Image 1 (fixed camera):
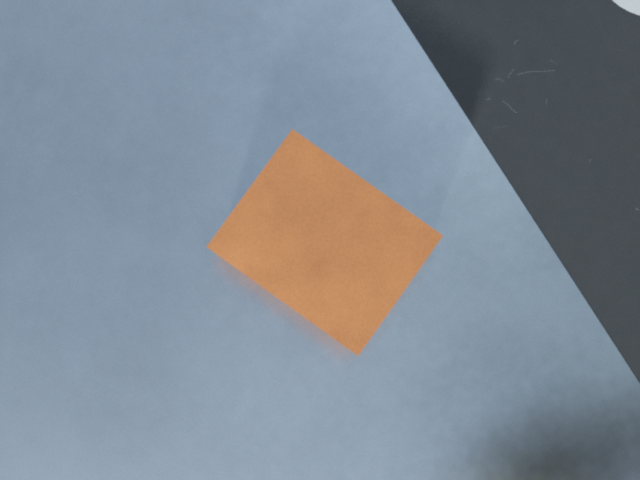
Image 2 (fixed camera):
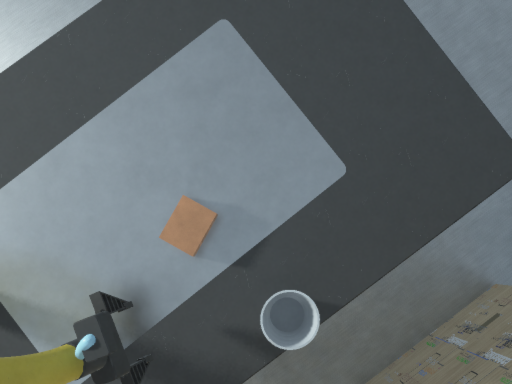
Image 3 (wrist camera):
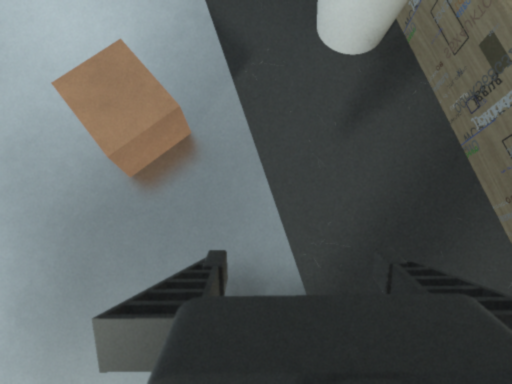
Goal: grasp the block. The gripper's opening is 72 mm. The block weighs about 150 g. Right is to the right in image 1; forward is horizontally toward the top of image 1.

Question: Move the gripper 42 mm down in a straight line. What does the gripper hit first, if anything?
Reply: Nothing
